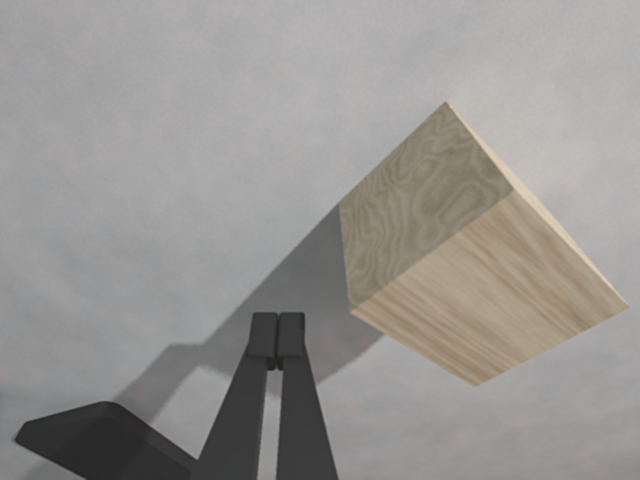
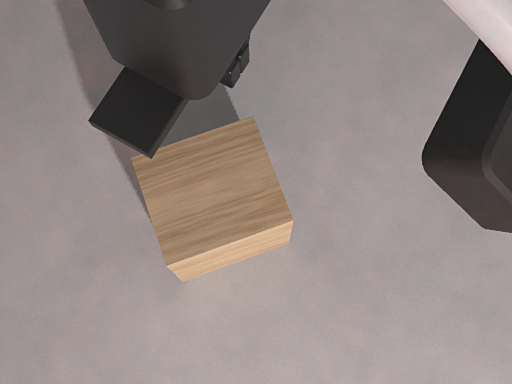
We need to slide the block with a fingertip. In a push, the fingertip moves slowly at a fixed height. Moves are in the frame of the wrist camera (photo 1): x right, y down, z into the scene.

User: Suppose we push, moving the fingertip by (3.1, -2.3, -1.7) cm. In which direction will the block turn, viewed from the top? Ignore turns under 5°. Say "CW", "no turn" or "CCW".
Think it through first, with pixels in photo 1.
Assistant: The push goes from (279, 319) to (385, 250).
In photo 1, it goes mostly right.
The center of mass is at (460, 245). Projected to the push's height, it's at (470, 266).
The push's line passes above the center of mass.
Pushing right, above the center of mass, turns it clockwise.
Answer: CW
